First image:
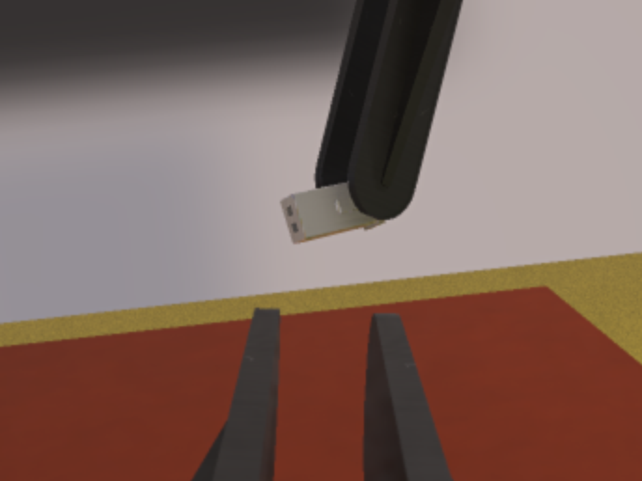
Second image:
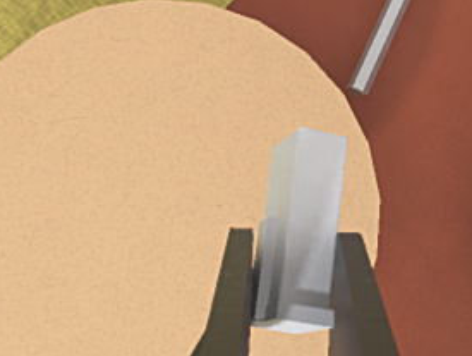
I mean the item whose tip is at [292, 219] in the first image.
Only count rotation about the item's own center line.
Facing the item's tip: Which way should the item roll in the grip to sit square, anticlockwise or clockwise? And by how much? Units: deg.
Clockwise, 18°
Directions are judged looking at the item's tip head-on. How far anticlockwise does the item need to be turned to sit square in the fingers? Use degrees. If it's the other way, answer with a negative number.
-18
